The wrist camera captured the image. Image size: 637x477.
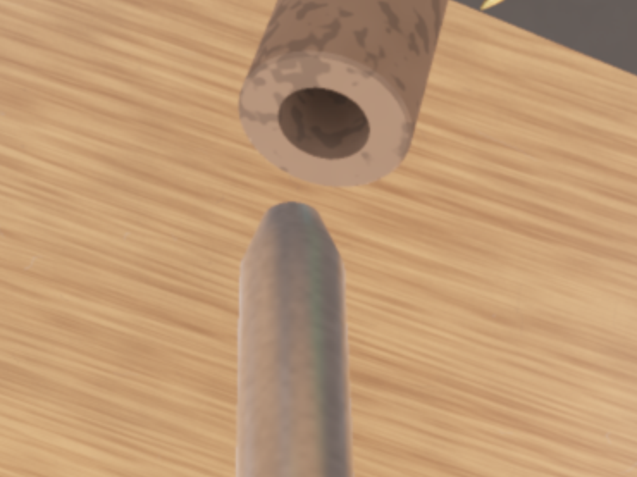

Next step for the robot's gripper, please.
Tilt the held dowel's tail end 14° left, pivoting on its tip. Shift the held dowel 3.6 mm to the far side. Then guide it straight in.
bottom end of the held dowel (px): [291, 221]
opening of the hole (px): [323, 123]
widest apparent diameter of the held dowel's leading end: 60 px
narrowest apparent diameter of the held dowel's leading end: 40 px
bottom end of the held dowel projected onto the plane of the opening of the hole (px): [333, 96]
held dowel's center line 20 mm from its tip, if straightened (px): [228, 411]
